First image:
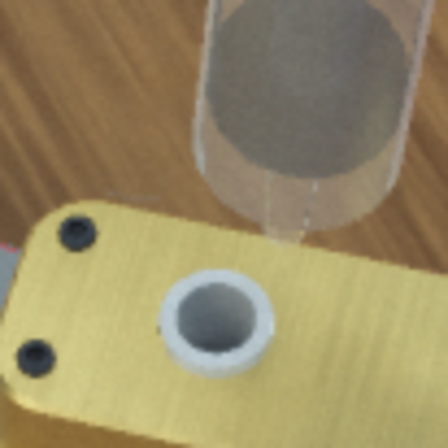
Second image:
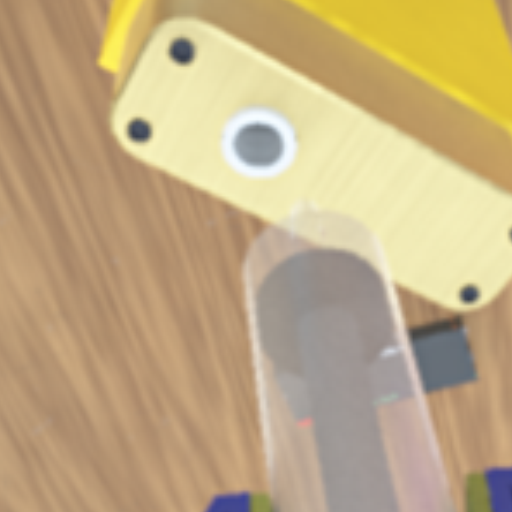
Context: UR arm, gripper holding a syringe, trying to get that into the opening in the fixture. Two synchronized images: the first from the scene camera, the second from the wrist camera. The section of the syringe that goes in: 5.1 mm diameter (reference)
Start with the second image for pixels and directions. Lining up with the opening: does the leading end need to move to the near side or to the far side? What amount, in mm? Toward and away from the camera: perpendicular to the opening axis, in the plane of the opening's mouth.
near side, 1 mm
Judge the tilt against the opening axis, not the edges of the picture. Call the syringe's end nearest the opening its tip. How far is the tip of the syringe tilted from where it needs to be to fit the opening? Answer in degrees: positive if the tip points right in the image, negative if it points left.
-4.8°
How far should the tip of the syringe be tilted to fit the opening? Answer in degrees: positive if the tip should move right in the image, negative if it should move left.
+4.8°
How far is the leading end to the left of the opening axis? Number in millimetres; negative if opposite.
-7
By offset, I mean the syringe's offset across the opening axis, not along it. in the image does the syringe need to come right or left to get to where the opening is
left
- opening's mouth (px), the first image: (216, 318)
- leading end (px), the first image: (283, 231)
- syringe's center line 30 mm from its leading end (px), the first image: (311, 58)
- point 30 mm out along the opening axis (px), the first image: (213, 164)
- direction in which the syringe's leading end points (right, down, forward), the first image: [-0.09, 0.57, 0.82]
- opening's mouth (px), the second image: (258, 145)
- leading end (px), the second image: (303, 209)
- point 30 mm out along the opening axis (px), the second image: (258, 252)
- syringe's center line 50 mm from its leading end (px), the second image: (348, 435)
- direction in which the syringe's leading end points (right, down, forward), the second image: [-0.18, -0.70, 0.69]
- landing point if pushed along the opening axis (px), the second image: (300, 153)
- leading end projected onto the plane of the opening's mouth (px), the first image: (282, 314)
